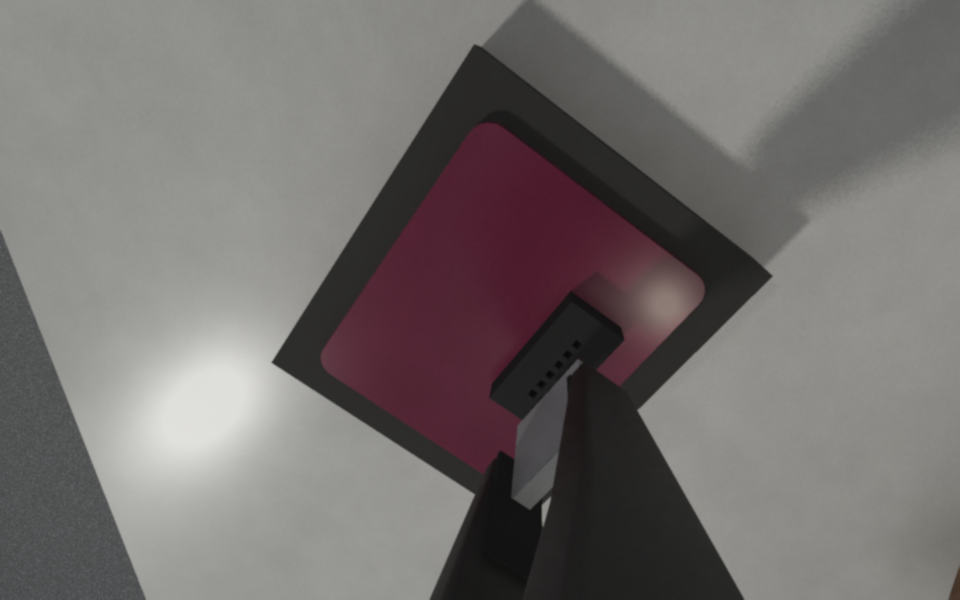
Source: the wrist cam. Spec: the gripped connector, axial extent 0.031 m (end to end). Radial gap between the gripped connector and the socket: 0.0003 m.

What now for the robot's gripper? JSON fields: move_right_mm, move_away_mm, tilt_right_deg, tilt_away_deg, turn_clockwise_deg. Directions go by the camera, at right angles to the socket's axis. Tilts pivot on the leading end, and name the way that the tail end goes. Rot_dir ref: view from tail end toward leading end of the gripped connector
{"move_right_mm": 0.0, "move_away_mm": 0.1, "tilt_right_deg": 0, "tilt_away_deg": 0, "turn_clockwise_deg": 0}
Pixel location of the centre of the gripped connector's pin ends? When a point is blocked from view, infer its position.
(554, 383)
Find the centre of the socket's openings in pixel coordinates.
(554, 369)
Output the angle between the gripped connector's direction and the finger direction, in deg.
0°
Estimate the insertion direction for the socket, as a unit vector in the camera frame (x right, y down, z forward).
[0.11, -0.37, 0.92]
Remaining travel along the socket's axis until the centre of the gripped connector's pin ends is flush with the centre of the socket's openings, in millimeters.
7.1 mm
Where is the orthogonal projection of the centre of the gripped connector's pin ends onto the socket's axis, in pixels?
(554, 384)
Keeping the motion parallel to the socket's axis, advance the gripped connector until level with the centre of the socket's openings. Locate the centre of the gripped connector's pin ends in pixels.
(554, 369)
